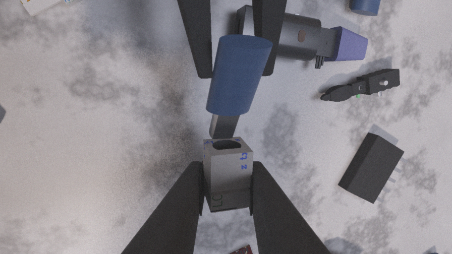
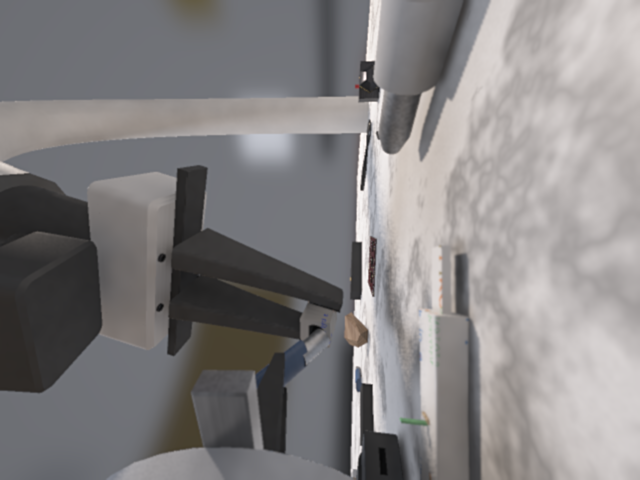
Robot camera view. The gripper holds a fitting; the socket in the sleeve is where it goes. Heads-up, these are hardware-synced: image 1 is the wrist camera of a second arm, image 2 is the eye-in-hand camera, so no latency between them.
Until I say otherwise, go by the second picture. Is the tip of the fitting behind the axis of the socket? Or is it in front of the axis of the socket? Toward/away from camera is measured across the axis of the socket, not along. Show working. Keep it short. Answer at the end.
The second picture: tip at (322, 337), socket at (315, 333)
The first picture: tip at (220, 133), socket at (226, 145)
Let g be the gap along the axis, d the offset away from the second picture's camera, and s the offset to the right in the second picture
s ≈ 4.6 mm
In the second picture it looks 0.4 mm out along the axis: 0.68 g + 0.73 d - 0.02 s = 0.4
In the first picture it looks -2.6 mm across the axis (right is positive): 1.0 d - 0.03 s = -2.6
Solving: g = 3.4 mm, d = -2.5 mm
Final answer: In front
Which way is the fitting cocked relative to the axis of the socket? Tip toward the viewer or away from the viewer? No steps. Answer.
Toward
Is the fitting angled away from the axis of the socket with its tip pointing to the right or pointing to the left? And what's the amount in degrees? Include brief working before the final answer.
Tip at (322, 337)
20 mm back along its center line: (295, 360)
If it were straight, that would be at (313, 366)
The difference has a component of 19.6 px to the left
At about 2.11 px/mm, that's 19.6 / 2.11 = 9.3 mm
Its tail end leans asin(9.3 / 20) = 28° that way, so its tip points to the right
Final answer: Right, 28°
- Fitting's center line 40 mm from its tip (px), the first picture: (244, 50)
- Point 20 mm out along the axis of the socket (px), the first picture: (228, 97)
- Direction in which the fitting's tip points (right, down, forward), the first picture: [-0.20, 0.66, 0.72]
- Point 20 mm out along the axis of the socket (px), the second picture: (305, 361)
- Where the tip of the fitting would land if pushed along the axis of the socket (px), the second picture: (324, 332)
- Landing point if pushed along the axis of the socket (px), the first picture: (220, 141)
